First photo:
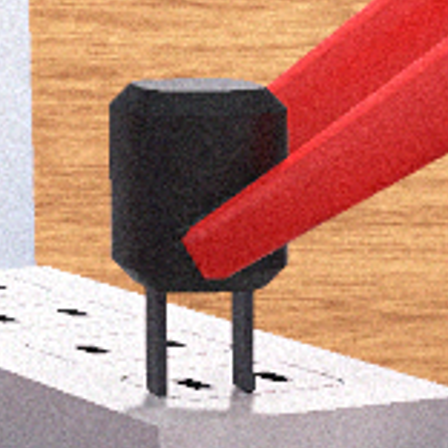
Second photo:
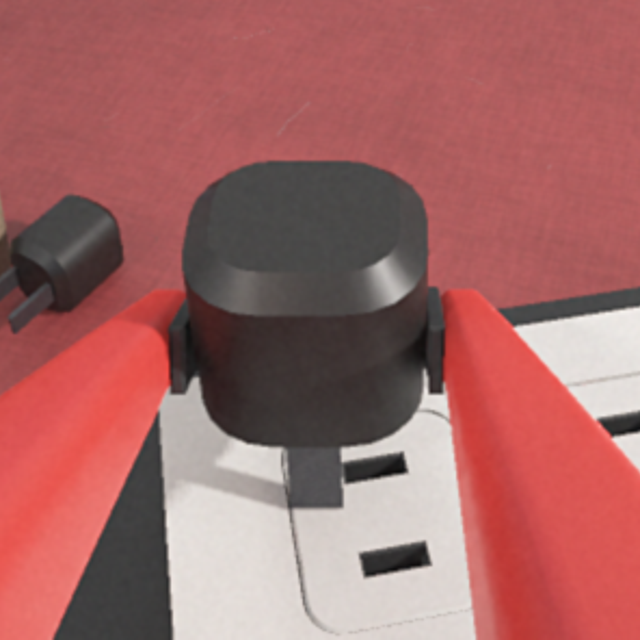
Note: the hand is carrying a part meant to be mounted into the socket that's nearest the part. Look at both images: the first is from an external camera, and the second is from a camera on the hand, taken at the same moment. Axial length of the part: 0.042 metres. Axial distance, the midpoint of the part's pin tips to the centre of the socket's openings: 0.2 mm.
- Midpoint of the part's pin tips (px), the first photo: (200, 391)
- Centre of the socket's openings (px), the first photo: (232, 380)
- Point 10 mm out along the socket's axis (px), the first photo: (232, 310)
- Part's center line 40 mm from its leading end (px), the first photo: (197, 102)
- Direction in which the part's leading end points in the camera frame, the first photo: [0.00, 0.96, 0.29]
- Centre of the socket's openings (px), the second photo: (384, 512)
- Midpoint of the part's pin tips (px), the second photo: (319, 460)
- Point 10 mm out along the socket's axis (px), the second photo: (384, 462)
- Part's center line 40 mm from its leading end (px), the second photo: (306, 229)
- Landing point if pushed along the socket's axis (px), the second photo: (319, 461)
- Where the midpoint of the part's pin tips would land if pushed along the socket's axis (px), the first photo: (200, 392)

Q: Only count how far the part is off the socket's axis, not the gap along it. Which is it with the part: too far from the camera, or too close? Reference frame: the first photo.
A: Too close to the camera, 9.8 mm.

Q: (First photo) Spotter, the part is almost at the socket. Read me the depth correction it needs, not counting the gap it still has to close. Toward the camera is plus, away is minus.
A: -9.8 mm

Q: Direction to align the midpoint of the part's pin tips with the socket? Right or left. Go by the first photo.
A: Right

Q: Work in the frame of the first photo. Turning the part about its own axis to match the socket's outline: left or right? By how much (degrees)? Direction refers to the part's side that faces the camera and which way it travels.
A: Right, 11.5°

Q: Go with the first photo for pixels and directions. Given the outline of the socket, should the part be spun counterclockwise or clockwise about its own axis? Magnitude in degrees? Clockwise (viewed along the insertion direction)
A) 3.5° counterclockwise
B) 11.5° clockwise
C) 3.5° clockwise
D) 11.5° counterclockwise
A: D
